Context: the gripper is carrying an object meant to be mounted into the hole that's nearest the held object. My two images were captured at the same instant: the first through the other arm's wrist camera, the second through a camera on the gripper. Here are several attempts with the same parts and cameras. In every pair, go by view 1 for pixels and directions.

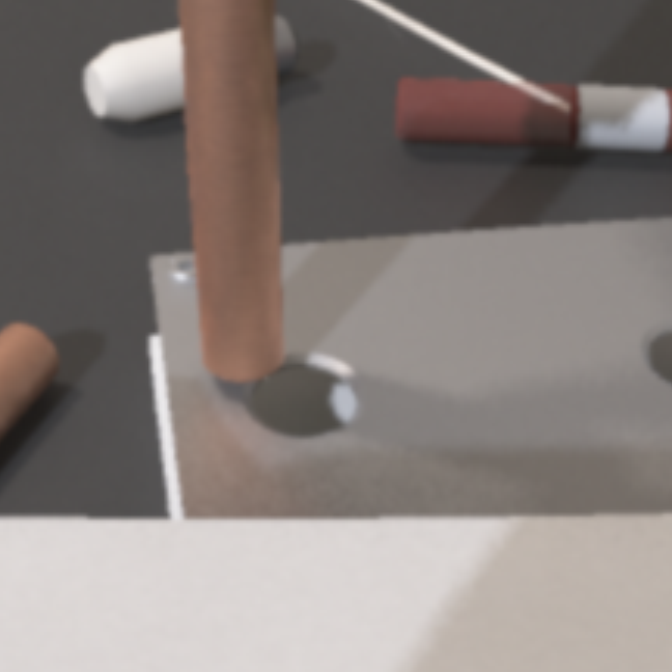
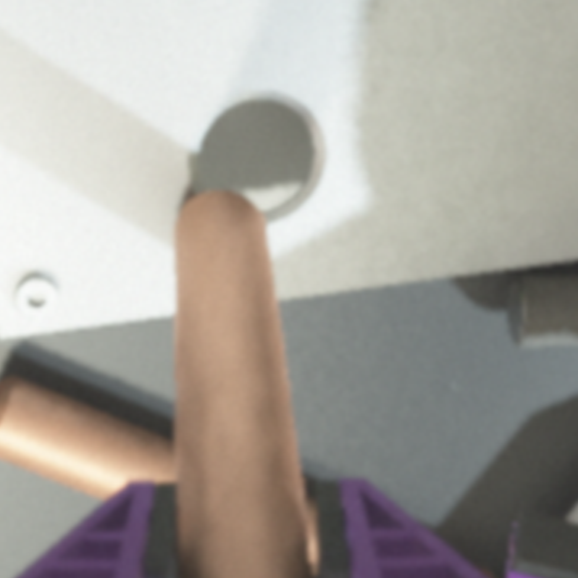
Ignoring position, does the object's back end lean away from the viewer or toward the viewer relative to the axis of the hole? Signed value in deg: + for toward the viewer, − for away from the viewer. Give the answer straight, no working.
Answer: -8.1
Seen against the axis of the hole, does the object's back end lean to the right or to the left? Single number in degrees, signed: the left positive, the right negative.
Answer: +2.4
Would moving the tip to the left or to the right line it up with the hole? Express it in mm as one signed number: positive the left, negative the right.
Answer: -9.0
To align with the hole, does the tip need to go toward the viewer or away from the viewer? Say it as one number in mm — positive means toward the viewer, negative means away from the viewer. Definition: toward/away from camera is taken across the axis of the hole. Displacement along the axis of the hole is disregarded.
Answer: +4.5
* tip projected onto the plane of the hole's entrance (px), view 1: x=243, y=373

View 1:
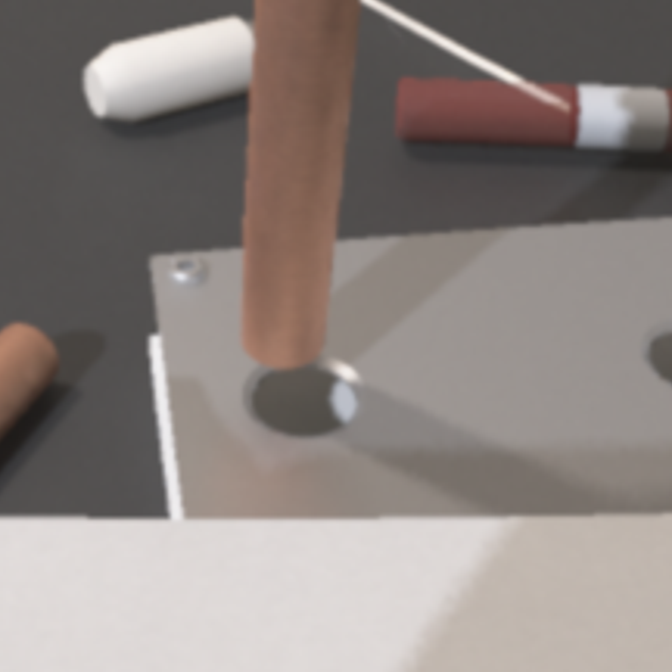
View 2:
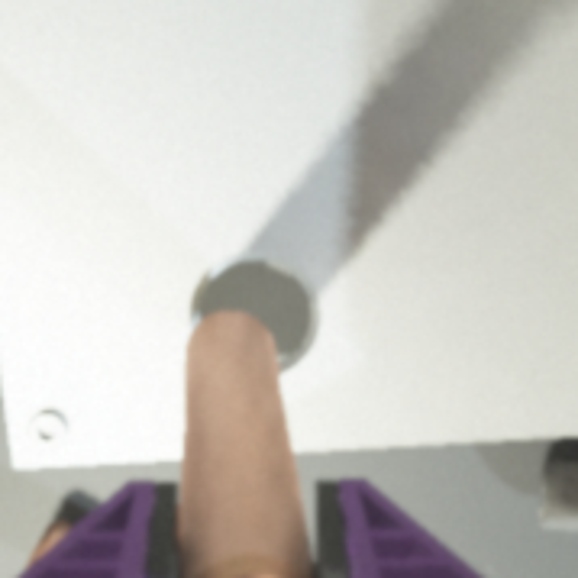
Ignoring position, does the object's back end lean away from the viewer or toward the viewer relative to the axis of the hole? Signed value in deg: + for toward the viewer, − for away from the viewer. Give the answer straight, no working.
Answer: +4.3
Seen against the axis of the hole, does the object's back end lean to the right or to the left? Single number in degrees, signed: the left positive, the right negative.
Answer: -2.1
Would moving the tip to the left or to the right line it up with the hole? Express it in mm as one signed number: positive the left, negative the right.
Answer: -3.4
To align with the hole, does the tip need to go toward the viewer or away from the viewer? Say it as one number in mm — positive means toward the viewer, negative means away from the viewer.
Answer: +2.8
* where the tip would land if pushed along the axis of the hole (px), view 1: x=281, y=381

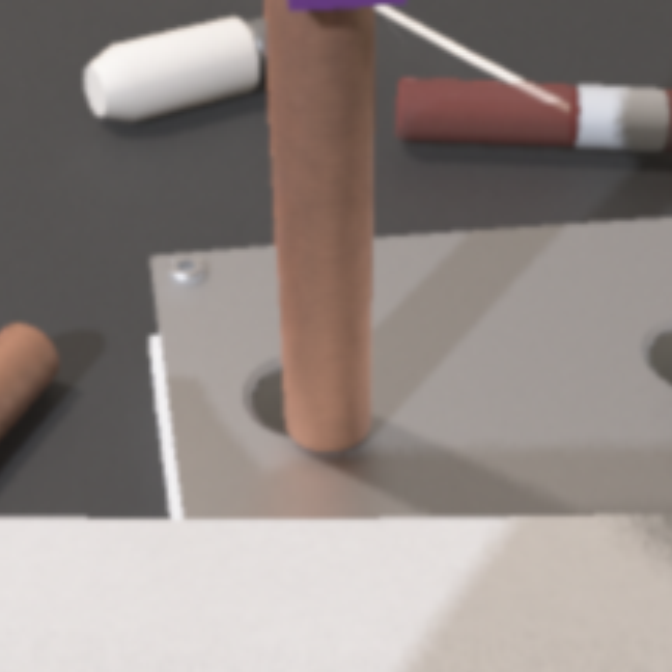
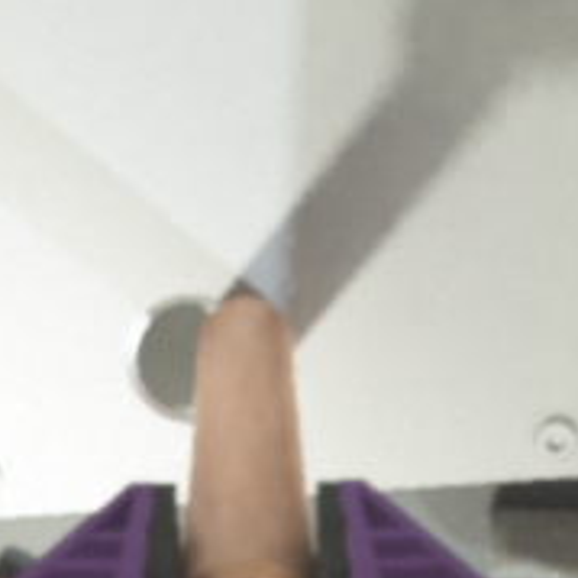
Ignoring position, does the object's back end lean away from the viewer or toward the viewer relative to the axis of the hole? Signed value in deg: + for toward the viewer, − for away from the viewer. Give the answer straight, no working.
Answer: +1.2
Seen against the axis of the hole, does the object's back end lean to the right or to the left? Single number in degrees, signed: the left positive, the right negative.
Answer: +3.0
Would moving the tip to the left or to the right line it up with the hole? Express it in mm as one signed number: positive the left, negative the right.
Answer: +3.8
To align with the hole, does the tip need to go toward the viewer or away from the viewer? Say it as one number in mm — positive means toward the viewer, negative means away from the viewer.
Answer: -6.8
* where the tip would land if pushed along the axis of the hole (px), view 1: x=328, y=428

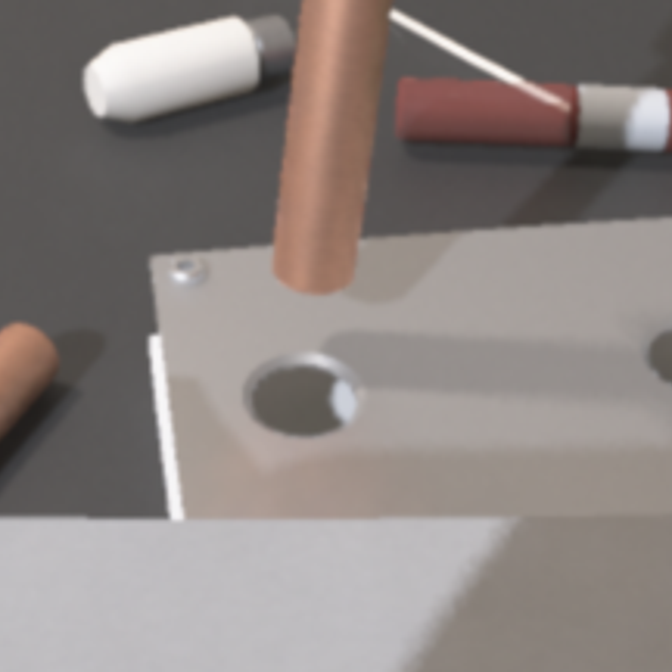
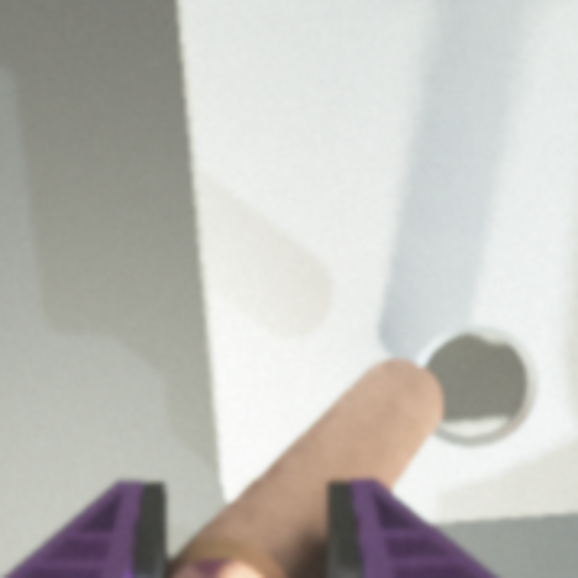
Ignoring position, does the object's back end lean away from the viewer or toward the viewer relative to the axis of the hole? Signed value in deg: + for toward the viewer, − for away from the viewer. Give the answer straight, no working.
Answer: -15.6
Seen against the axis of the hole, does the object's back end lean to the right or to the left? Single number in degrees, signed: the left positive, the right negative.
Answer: -4.6
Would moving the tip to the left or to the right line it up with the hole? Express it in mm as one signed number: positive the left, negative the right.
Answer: +0.6
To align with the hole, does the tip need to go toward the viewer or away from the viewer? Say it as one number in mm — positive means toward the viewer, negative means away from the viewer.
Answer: +11.9
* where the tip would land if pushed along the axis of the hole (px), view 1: x=309, y=341
